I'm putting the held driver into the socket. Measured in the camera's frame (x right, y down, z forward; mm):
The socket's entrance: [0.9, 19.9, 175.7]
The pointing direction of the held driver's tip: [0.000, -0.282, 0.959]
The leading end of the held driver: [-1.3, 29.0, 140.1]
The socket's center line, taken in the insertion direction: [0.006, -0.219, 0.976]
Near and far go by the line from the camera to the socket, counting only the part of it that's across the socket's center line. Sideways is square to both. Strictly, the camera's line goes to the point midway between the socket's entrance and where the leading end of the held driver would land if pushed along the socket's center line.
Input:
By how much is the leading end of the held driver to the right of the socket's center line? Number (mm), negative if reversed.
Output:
-1.9
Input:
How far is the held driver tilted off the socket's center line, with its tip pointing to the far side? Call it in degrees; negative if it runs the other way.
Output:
-4
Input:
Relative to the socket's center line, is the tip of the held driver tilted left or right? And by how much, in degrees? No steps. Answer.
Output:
0 degrees
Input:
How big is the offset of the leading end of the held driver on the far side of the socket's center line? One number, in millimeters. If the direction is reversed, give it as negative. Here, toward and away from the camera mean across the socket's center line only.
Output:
1.1
